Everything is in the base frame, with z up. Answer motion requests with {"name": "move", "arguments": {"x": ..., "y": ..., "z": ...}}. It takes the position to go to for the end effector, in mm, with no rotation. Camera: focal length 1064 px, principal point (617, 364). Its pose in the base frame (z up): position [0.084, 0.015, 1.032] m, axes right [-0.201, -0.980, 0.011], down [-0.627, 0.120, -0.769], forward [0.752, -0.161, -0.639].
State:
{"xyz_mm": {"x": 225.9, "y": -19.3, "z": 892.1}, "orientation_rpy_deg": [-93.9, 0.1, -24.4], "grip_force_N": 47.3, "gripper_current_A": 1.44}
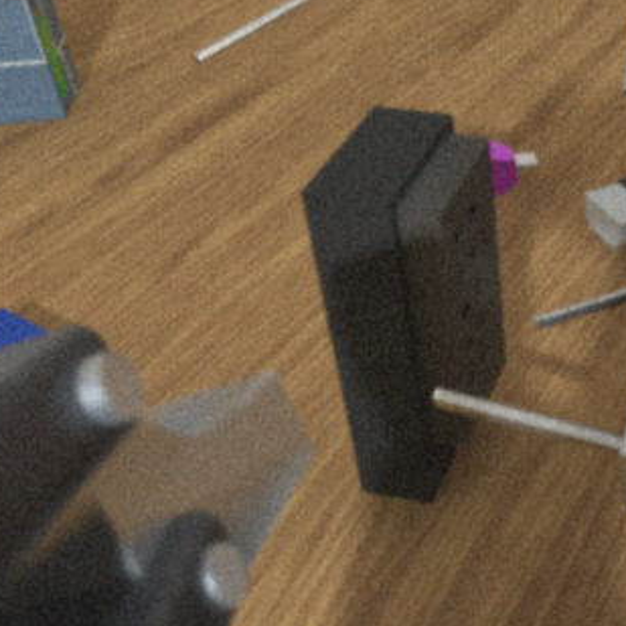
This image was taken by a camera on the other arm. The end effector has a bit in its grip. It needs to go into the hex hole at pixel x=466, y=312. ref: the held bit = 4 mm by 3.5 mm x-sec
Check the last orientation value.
[-93.9, 0.1, -24.4]
